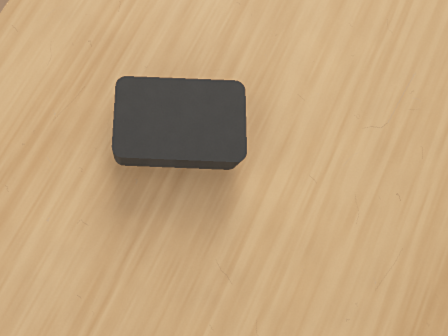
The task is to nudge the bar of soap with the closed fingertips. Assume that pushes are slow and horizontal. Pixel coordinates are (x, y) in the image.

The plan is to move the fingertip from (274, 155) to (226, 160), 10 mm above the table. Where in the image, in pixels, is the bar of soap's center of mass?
(178, 123)

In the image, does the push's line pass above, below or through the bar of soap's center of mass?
Below it

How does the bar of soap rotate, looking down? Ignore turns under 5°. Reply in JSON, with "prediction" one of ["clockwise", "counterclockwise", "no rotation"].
{"prediction": "clockwise"}
